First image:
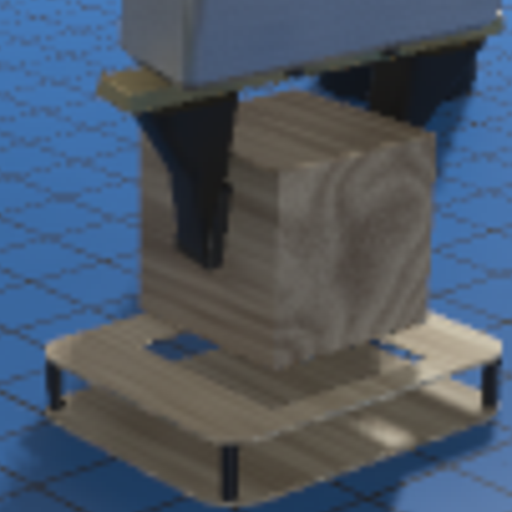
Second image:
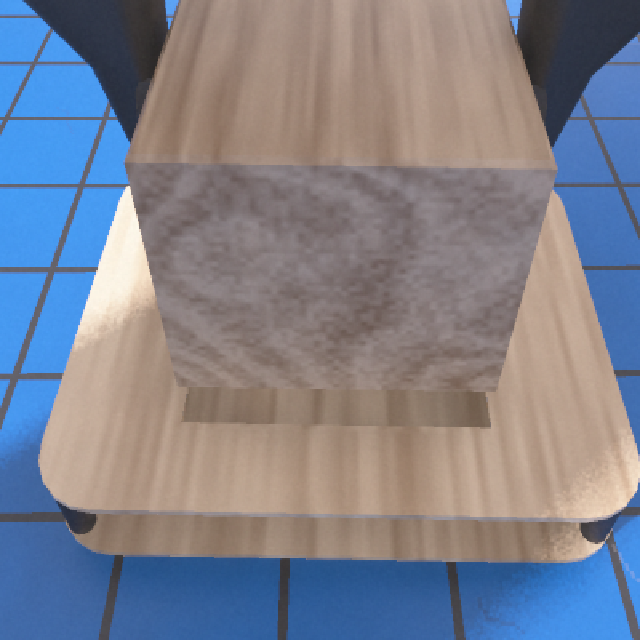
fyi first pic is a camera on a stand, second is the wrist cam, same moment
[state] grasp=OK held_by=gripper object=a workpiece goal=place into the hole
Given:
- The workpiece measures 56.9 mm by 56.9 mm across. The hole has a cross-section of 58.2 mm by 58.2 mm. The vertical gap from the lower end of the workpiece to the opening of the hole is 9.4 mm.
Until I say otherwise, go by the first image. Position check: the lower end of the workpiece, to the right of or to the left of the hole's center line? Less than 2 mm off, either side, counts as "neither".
neither
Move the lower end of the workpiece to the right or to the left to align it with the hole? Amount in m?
0.0002 m left
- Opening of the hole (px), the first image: (281, 349)
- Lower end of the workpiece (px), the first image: (283, 318)
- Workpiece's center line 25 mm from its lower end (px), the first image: (285, 233)
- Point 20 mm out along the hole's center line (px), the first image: (283, 282)
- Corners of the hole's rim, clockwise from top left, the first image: (136, 342), (290, 297), (427, 355), (272, 406)
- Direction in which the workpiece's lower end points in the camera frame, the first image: [-0.02, 0.91, 0.41]
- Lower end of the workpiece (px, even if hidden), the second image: (338, 269)
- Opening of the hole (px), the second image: (338, 298)
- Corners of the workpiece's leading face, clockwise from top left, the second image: (222, 177), (456, 180), (489, 390), (183, 385)
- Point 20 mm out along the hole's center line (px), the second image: (339, 235)
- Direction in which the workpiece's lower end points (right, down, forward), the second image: [-0.01, 0.75, 0.66]
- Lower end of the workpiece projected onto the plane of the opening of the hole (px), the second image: (337, 297)
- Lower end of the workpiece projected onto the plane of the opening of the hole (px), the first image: (282, 349)
